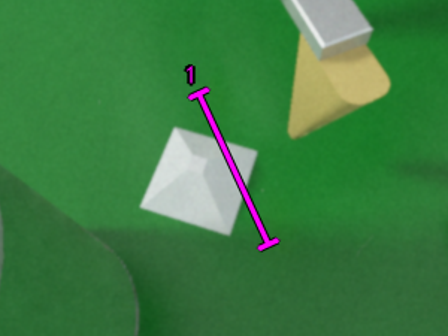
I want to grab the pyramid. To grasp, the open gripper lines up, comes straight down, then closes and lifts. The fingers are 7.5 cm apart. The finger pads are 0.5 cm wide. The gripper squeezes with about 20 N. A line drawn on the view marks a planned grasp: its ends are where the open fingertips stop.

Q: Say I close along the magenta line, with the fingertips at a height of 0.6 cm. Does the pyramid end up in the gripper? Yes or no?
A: No
